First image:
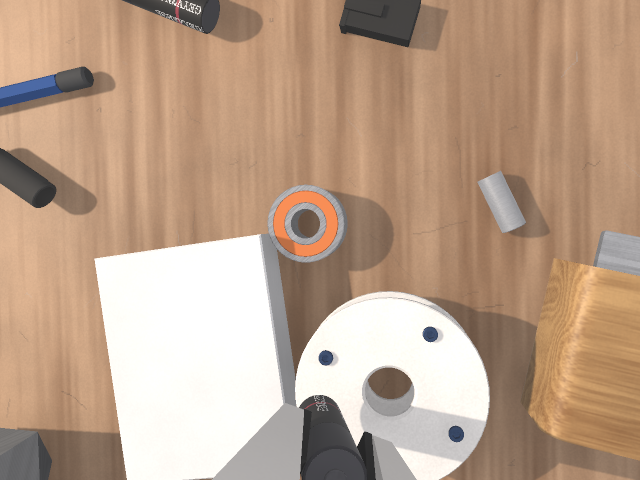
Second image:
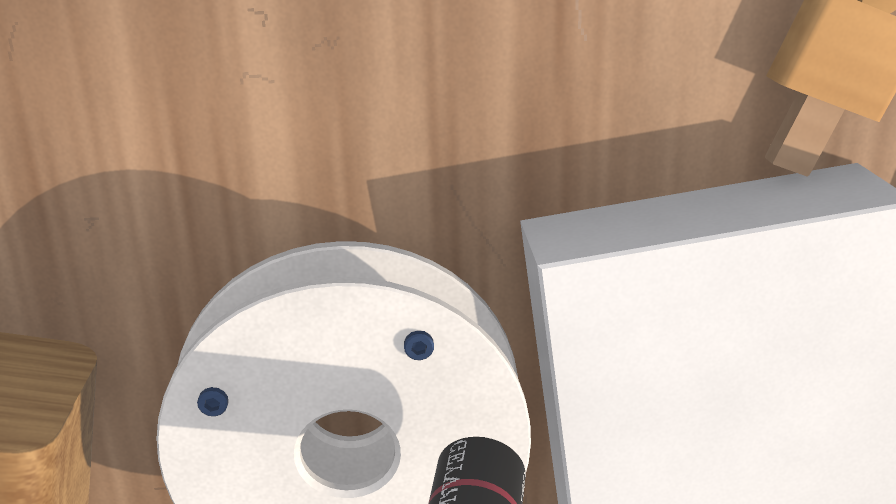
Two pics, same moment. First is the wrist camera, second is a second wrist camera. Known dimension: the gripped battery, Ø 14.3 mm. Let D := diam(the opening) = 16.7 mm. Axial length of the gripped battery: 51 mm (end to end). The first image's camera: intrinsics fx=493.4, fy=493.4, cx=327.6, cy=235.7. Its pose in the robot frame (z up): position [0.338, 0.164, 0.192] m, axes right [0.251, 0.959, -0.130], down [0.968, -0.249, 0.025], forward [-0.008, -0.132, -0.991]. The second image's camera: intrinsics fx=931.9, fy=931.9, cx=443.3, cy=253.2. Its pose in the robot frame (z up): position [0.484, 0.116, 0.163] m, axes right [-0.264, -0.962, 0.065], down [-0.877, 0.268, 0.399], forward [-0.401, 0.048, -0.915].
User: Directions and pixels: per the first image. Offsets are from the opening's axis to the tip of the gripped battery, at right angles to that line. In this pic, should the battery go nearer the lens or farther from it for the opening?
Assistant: Nearer
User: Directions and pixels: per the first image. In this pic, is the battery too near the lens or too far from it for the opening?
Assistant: Too far
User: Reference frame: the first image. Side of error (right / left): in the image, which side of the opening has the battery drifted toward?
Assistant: Left
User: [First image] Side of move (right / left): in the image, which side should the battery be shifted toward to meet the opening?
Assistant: Right
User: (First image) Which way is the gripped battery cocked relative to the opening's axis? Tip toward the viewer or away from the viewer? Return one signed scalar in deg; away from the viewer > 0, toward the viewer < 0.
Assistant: 9
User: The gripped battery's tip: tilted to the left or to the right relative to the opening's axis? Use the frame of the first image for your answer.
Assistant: Left
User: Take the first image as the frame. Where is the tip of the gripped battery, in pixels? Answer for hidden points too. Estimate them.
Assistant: (318, 417)
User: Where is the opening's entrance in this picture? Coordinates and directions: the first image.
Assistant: (389, 392)
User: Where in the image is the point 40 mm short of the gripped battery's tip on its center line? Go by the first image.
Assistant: (330, 463)
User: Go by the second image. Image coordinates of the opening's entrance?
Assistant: (347, 454)
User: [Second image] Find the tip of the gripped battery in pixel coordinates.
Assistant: (481, 468)
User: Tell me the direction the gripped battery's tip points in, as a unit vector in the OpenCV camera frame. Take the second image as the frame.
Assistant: [0.15, -0.51, 0.85]
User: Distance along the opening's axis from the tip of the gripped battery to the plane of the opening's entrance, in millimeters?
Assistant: 12.2 mm
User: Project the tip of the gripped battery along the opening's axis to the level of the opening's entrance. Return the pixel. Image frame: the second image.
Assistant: (474, 426)
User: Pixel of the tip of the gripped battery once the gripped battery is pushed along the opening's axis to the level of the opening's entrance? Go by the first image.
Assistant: (323, 403)
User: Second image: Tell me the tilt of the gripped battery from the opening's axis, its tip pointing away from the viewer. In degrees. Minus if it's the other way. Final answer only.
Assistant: -7
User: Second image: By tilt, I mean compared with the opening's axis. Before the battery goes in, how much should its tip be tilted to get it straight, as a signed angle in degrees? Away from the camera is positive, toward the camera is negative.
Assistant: +7°
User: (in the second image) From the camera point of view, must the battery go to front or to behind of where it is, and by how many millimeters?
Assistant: To behind, 4.2 mm
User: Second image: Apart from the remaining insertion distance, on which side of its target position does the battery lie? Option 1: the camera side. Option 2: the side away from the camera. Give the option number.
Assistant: 1
